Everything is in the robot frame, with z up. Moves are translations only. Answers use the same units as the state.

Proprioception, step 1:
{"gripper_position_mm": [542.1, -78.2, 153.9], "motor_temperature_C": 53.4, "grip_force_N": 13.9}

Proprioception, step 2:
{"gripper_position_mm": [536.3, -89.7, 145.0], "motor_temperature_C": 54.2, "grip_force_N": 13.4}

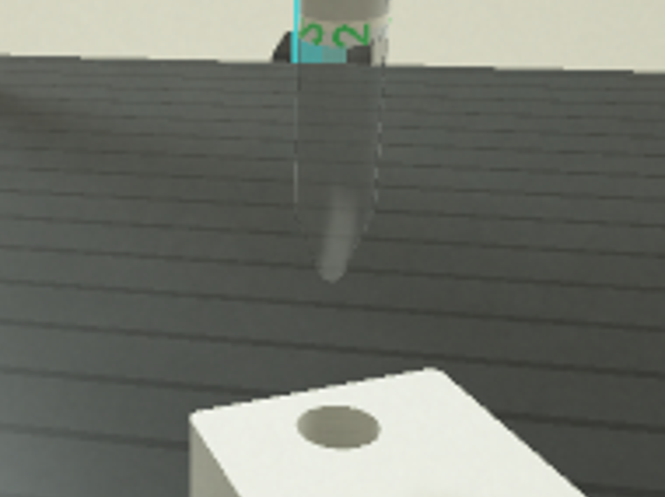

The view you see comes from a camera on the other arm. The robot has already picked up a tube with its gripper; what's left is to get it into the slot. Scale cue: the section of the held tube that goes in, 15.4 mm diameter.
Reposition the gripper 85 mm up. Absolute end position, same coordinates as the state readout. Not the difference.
[536.3, -89.7, 230.0]
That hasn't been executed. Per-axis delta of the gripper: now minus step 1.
[-5.8, -11.5, -8.9]
